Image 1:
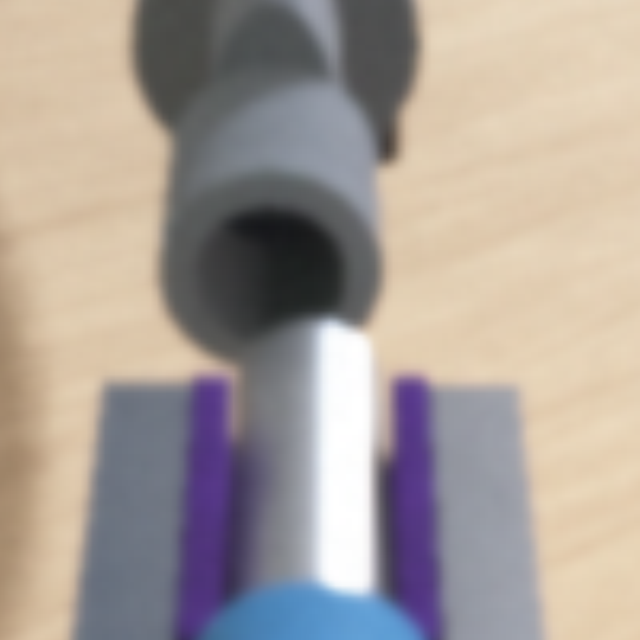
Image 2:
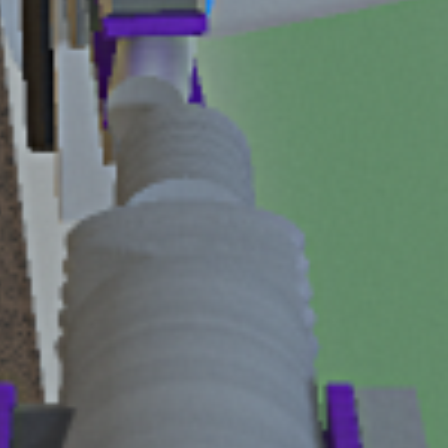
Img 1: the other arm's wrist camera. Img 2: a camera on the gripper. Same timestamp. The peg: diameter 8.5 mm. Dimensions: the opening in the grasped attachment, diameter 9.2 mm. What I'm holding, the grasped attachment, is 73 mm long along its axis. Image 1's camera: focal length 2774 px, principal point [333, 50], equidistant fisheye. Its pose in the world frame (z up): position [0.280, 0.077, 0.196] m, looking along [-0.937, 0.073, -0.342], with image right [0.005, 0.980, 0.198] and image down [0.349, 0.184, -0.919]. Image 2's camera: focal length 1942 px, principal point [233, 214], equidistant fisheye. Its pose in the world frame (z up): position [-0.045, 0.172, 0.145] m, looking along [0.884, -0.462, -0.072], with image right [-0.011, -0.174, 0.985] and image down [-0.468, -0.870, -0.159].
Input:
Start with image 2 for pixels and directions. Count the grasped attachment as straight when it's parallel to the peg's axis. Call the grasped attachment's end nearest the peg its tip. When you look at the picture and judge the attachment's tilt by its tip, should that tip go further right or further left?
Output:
The tip should go further right.
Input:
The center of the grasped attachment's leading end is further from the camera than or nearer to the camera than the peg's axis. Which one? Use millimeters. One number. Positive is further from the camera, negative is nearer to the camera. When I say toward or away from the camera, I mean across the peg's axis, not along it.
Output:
2
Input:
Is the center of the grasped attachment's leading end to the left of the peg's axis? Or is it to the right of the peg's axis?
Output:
Right
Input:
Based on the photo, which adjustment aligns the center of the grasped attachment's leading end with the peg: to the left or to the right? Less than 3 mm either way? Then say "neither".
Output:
Left
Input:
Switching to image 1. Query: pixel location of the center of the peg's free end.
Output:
[308, 388]
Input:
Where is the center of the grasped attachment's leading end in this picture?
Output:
[270, 276]
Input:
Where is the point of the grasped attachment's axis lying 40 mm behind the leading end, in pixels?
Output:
[275, 33]
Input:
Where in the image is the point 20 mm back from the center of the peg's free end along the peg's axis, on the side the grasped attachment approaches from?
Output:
[307, 254]
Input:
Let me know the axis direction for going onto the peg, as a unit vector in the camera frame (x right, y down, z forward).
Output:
[0.01, 0.32, -0.95]
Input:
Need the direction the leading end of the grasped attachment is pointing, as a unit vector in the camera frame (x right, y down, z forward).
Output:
[0.01, 0.37, -0.93]
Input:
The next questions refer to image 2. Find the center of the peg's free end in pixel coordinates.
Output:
[146, 113]
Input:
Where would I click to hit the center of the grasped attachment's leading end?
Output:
[184, 162]
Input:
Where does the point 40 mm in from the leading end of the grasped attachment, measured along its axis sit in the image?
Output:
[187, 380]
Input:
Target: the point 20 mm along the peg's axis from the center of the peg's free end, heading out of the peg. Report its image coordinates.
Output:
[132, 204]
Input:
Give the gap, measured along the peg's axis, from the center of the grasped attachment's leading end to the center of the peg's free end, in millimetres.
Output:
7 mm
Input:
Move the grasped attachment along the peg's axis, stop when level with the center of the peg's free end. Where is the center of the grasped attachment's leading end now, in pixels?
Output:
[186, 133]
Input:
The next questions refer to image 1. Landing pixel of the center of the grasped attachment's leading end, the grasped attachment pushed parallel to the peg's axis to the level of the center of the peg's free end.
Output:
[269, 321]
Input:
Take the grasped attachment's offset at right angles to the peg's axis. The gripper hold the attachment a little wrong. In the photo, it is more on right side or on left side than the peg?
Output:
Left side
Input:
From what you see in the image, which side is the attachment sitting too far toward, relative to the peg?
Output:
The left
